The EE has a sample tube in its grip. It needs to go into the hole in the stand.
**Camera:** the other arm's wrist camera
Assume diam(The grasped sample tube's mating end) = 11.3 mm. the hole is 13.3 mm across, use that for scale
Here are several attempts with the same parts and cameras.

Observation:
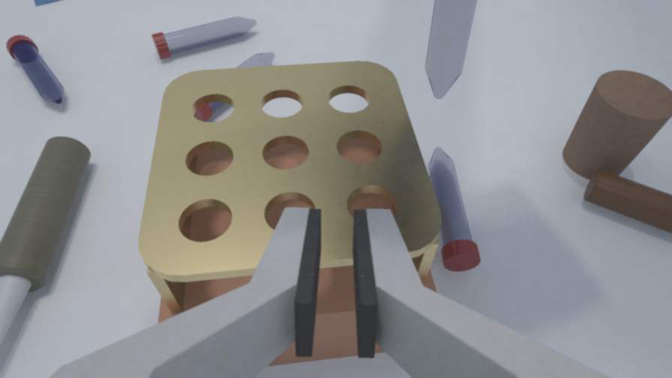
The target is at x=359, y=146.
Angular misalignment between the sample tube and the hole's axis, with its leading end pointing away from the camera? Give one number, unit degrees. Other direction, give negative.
-4.9

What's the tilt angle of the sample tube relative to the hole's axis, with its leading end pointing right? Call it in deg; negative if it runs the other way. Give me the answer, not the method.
2.9

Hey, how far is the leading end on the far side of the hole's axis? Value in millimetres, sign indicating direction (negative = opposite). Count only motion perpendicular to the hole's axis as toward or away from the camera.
27.3
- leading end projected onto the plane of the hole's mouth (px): x=438, y=97
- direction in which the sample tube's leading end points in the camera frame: [0.01, 0.70, 0.72]

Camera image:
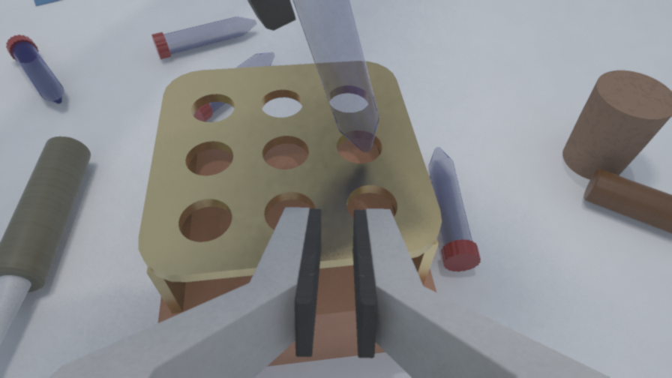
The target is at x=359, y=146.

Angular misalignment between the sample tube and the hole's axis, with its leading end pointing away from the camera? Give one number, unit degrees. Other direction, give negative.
-0.7

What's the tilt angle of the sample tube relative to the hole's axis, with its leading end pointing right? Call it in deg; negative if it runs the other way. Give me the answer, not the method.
16.5

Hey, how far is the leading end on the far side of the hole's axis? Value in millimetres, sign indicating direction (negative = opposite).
-4.3
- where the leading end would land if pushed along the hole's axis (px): x=365, y=157
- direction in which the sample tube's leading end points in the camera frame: [0.26, 0.64, 0.72]

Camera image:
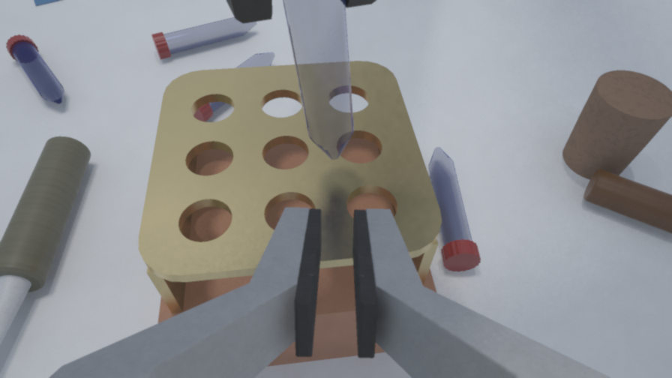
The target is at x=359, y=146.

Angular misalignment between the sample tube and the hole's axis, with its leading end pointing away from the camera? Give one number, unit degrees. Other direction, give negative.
4.2

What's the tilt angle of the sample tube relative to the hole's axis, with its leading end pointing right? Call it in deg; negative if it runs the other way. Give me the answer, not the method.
5.4

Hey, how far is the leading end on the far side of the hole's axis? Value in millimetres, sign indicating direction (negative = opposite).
-11.0
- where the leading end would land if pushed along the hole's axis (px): x=333, y=173
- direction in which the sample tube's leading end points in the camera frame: [0.08, 0.57, 0.82]
